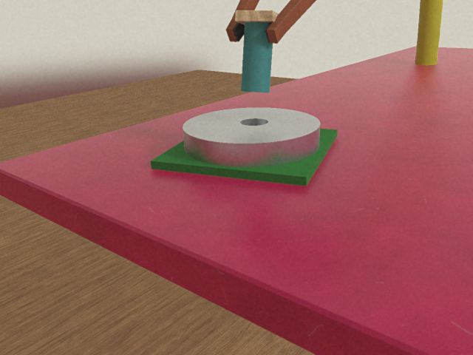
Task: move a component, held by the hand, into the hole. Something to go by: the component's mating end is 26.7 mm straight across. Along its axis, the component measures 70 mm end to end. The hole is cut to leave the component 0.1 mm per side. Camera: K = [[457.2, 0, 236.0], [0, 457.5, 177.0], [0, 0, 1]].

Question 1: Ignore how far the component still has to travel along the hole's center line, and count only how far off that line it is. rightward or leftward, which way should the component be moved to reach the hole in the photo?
leftward
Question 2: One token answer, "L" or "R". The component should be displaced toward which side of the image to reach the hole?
L
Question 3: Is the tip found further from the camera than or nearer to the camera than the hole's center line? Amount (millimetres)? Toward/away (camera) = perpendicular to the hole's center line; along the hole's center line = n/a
Can't tell exactly from this view: somewhere between 6.0 mm nearer and 10.0 mm further. A closer look or another angle would help.
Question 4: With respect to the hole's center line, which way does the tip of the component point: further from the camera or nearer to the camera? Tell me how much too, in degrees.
nearer, 10.6 degrees
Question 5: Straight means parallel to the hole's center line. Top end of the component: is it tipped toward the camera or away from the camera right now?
away
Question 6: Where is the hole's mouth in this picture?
(254, 122)
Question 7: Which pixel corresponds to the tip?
(255, 92)
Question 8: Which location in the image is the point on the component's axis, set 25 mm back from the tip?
(256, 64)
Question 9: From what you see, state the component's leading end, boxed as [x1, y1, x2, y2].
[240, 91, 269, 92]
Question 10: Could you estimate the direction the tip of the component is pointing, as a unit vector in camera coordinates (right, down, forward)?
[-0.06, 0.98, 0.19]
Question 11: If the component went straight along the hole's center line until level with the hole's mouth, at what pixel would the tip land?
(255, 121)
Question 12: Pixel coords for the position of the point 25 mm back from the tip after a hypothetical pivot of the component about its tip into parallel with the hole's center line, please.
(254, 64)
